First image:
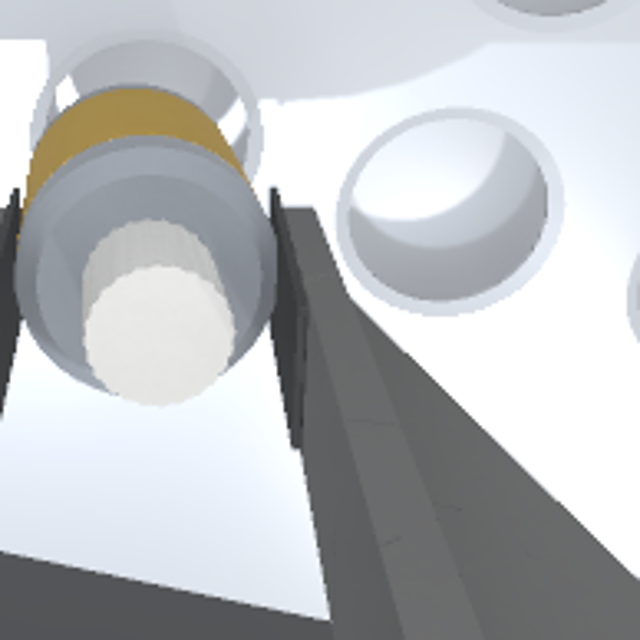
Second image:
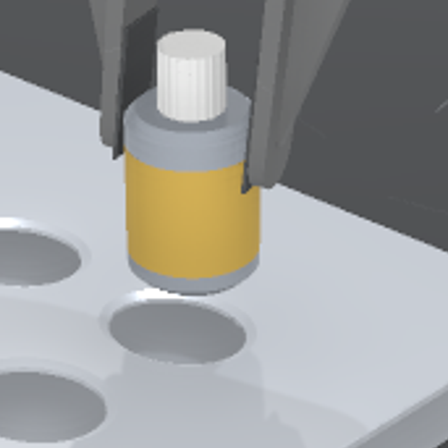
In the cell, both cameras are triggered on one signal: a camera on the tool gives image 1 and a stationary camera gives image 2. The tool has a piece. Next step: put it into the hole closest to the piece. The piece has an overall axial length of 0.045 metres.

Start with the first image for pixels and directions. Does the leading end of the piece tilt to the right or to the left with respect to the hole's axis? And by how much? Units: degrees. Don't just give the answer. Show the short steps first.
Leading end at (131, 182)
30 mm back along its center line: (147, 271)
If it were straight, that would be at (125, 305)
The difference has a component of 21.2 px to the right
At about 10.88 px/mm, that's 21.2 / 10.88 = 1.9 mm
Its tail end leans asin(1.9 / 30) = 4° that way, so its leading end points to the left
Answer: 4 deg left
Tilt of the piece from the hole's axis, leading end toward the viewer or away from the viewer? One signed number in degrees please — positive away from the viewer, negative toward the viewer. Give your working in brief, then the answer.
If it were straight, the piece would be seen about 22° from end-on
It's seen about 16° from end-on
Its tail end leans 22 - 16 = 6° toward the viewer, so its leading end points away from the viewer
Answer: 6
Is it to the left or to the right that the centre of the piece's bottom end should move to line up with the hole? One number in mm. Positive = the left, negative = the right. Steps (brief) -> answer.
Leading end at (131, 182), hole at (146, 141)
Gap along the axis ≈ 12.4 mm
Pushed straight in, it lands at (133, 144)
Its miss has a component of 13.2 px to the left
Scale that way ≈ 7.96 px/mm
Offset = 13.2 / 7.96 = 1.7 mm
Answer: -1.7
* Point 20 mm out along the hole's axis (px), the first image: (145, 204)
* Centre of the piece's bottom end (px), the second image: (193, 267)
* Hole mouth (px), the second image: (177, 325)
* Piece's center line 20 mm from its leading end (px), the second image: (192, 171)
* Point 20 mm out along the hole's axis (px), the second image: (188, 229)
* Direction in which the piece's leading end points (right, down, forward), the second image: [0.03, 0.87, 0.49]
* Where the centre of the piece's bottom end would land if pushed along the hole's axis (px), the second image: (187, 327)
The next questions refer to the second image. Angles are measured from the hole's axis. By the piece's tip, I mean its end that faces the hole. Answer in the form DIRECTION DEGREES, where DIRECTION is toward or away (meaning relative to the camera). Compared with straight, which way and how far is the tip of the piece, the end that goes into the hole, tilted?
away 5
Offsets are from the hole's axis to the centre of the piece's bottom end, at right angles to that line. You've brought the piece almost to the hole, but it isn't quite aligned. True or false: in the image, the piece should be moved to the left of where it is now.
True
